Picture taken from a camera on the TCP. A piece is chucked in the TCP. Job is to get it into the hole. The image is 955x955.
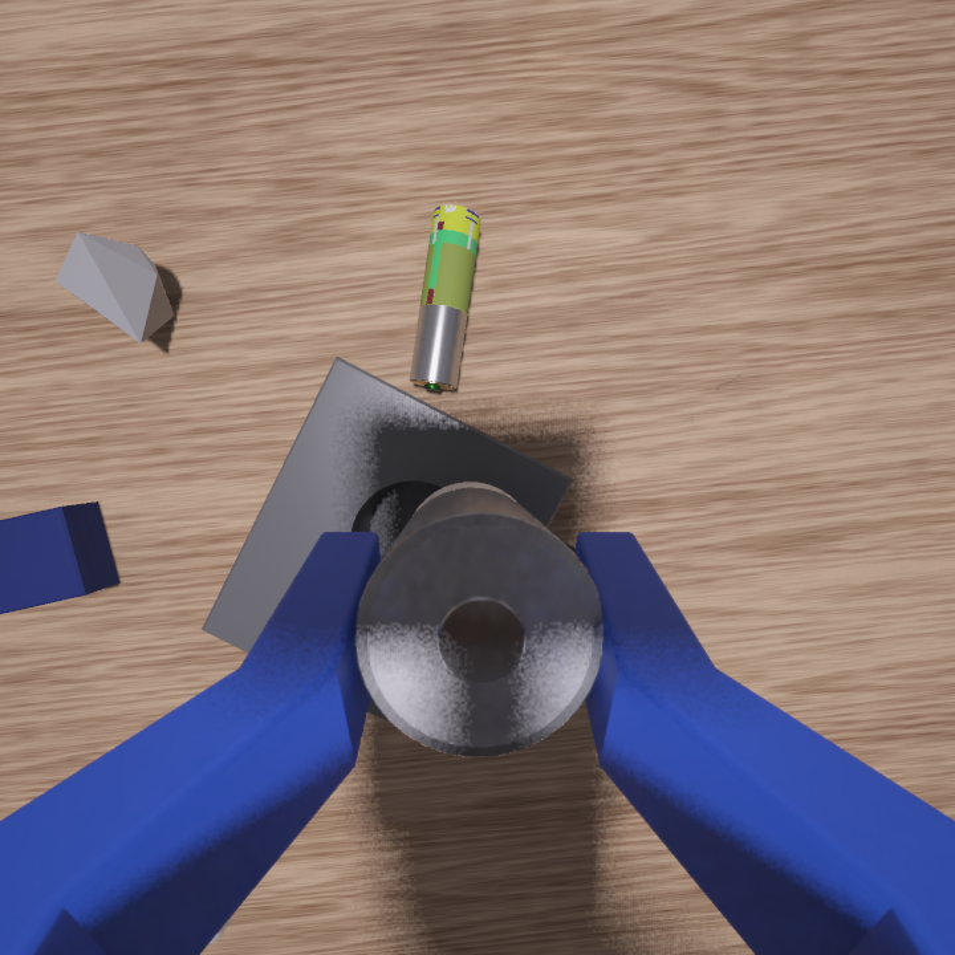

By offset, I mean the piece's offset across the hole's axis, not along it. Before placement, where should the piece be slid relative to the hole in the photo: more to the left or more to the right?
It should be slid more to the left.
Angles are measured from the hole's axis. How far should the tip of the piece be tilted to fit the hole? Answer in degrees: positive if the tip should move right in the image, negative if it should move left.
+2°
